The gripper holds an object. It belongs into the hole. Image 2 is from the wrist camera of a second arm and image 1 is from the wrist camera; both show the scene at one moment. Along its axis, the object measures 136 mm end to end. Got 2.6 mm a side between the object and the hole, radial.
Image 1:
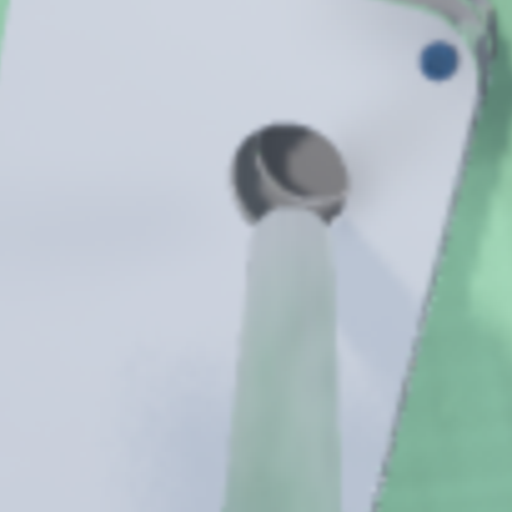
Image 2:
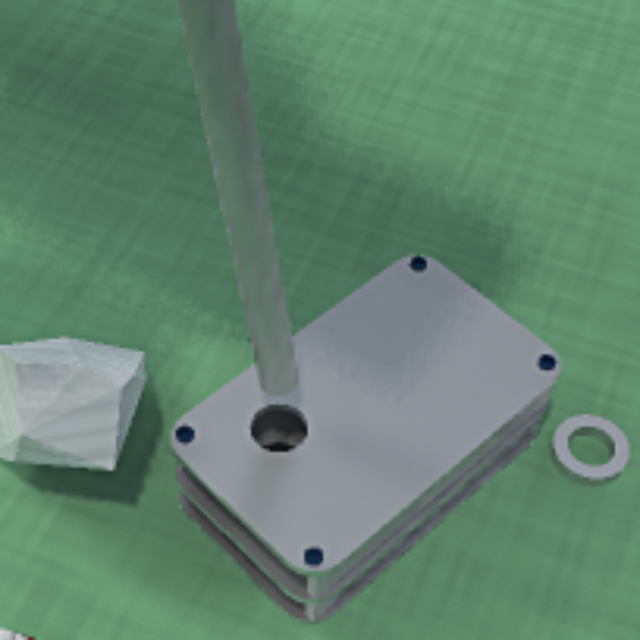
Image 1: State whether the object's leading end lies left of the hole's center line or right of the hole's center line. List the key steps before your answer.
Tip at [291, 248], hole at [288, 182]
Gap along the axis ≈ 14.1 mm
Pushed straight in, it lands at [311, 215]
Its miss has a component of 24.0 px right
Scale that way ≈ 7.69 px/mm
Offset = 24.0 / 7.69 = 3.1 mm
=> Right

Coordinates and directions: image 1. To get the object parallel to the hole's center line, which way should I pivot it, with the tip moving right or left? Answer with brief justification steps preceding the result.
Tip at [291, 248]
50 mm back along its center line: [286, 406]
If it were straight, that would be at [198, 399]
The difference has a component of 86.6 px right
At about 10.0 px/mm, that's 86.6 / 10.0 = 8.7 mm
Its tail end leans asin(8.7 / 50) = 10° that way, so its tip points left
=> Right

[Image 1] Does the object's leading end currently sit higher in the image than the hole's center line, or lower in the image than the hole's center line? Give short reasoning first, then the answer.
Tip at [291, 248], hole at [288, 182]
Gap along the axis ≈ 14.1 mm
Pushed straight in, it lands at [311, 215]
Its miss has a component of 31.8 px down in the image
Scale that way ≈ 7.48 px/mm
Offset = 31.8 / 7.48 = 4.3 mm
=> Lower

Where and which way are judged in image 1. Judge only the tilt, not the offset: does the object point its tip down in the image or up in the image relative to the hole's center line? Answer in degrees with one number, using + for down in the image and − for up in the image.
0
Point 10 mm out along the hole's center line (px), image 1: [273, 203]
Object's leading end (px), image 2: [279, 380]
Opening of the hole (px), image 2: [279, 427]
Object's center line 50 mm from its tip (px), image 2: [249, 229]
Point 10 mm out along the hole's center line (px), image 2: [279, 406]
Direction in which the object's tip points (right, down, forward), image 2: [0.12, 0.59, 0.80]
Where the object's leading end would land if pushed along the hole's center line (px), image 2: [278, 411]

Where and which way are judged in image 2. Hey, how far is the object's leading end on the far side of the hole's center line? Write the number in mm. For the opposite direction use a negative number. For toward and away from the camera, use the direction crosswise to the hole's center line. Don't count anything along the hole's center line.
5.3

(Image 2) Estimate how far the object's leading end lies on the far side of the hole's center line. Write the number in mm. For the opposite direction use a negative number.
5.3
